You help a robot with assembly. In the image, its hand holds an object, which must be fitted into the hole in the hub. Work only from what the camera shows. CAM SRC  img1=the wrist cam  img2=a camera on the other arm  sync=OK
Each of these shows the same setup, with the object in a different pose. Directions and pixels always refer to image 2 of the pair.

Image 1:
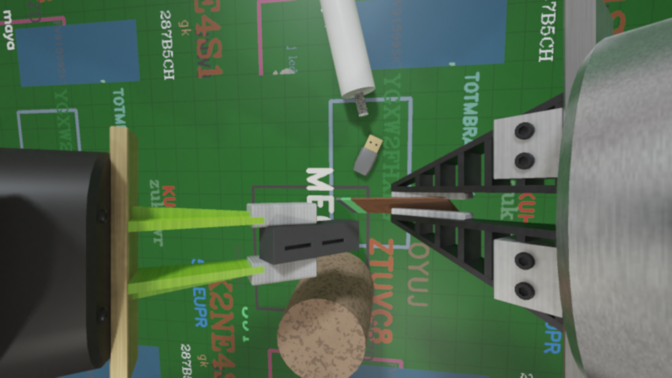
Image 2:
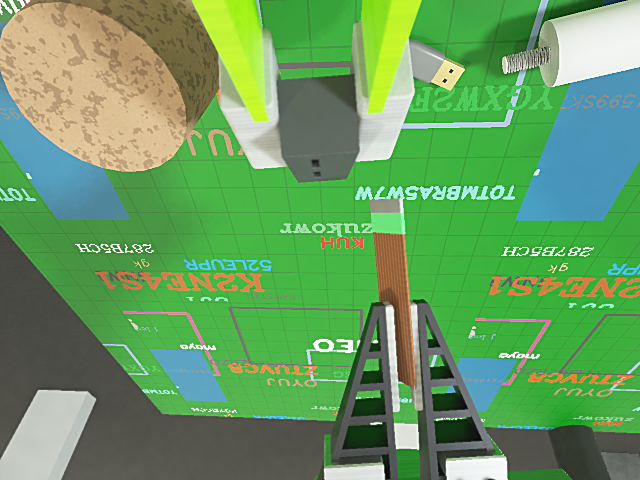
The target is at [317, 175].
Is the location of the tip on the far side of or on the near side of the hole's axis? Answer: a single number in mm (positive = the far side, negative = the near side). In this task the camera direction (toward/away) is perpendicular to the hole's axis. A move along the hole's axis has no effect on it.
1.6
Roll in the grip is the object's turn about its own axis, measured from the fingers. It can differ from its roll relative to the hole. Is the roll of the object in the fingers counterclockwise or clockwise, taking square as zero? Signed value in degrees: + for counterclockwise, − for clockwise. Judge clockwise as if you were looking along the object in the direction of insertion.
-30

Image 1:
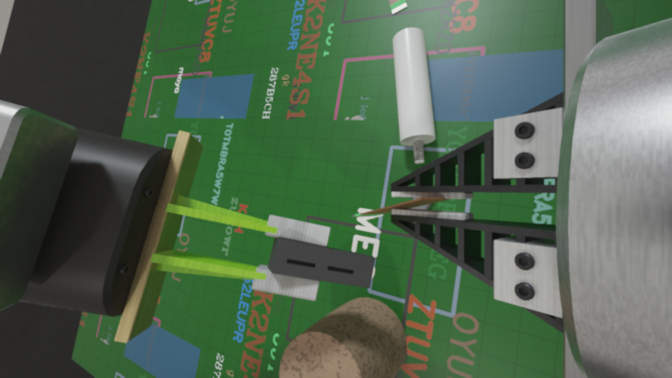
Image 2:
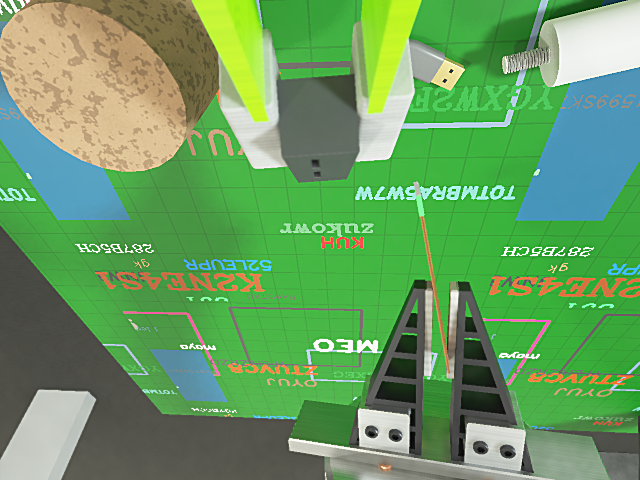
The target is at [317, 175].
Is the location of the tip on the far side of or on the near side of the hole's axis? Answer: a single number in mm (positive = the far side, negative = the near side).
8.1
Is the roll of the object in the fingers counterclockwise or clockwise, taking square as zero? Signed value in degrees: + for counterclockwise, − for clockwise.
1

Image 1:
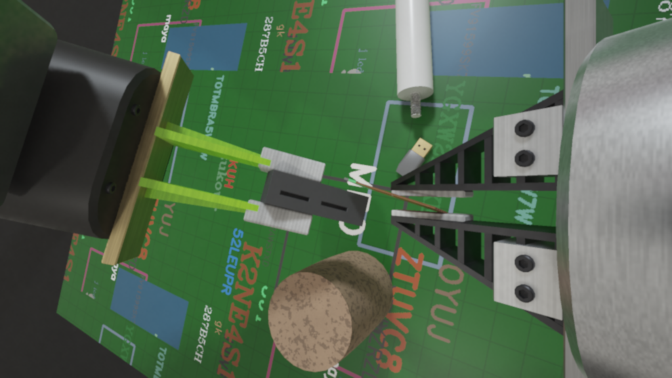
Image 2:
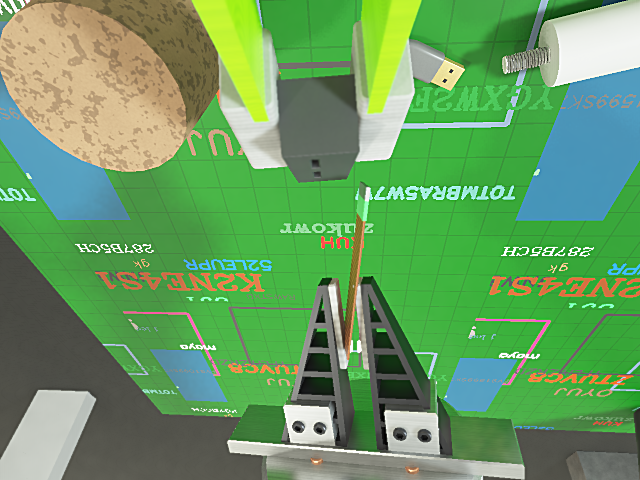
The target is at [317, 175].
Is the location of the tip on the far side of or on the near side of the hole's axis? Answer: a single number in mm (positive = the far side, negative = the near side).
6.9
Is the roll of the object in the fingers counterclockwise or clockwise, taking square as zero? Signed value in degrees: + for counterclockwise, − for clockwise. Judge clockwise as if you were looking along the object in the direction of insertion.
-17

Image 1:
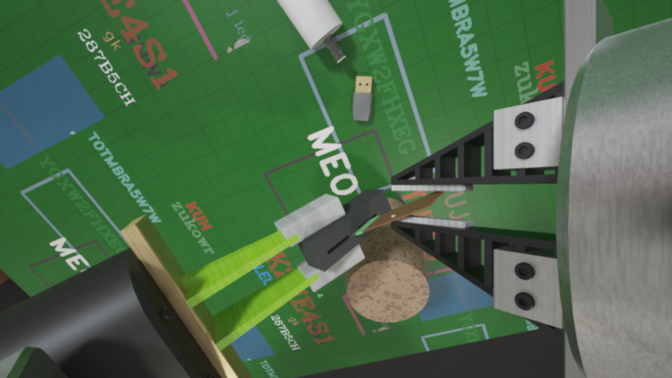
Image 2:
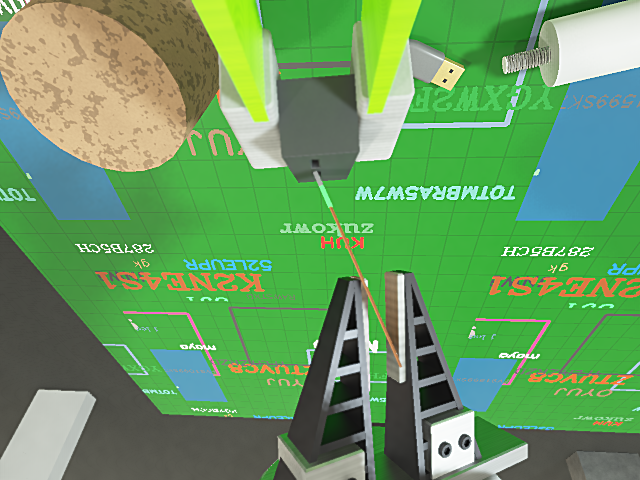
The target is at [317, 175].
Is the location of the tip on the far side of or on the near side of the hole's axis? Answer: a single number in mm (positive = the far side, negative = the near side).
-6.0
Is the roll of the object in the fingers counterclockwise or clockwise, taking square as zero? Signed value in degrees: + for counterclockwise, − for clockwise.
32
